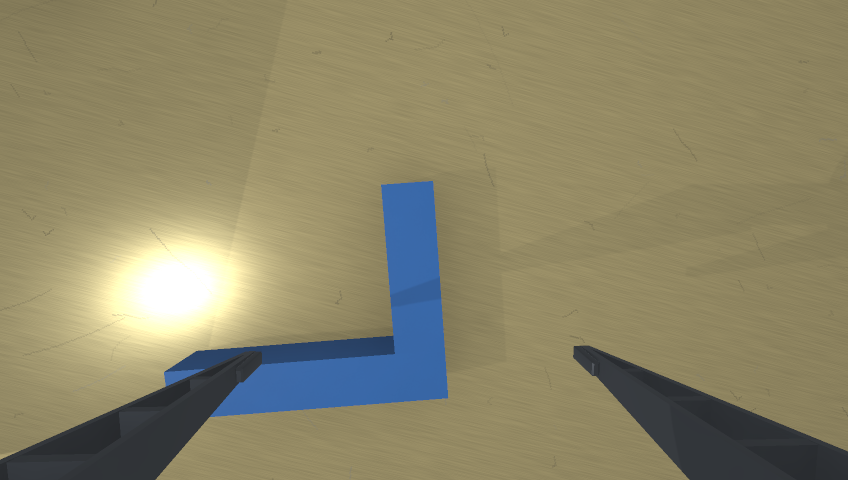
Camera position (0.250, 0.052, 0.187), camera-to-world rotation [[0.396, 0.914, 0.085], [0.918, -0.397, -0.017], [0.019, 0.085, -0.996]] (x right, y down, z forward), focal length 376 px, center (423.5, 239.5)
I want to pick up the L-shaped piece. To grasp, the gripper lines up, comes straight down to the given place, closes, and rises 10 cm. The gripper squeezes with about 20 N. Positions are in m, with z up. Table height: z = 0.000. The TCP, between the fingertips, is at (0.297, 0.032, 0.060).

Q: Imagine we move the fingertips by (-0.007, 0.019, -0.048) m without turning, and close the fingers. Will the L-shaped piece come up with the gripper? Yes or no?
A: Yes

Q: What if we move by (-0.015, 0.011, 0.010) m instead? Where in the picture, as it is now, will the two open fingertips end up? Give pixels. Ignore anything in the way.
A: (260, 314) and (599, 308)

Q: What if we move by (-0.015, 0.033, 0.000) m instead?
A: (331, 279) and (645, 275)

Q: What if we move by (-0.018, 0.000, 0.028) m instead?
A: (190, 340) and (592, 333)

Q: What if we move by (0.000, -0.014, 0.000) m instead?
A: (226, 372) and (536, 366)

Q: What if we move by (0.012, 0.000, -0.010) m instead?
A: (287, 374) and (572, 369)

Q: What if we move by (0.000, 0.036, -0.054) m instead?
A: (376, 284) and (595, 280)
